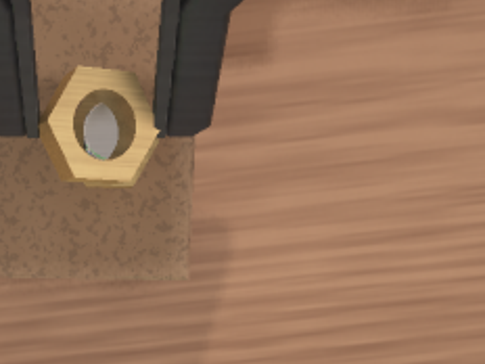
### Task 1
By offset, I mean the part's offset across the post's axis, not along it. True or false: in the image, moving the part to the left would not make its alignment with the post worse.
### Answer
False
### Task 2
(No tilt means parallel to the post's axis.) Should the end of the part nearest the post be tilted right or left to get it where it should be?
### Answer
right
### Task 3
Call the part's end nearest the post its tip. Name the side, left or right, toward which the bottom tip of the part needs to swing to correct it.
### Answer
right
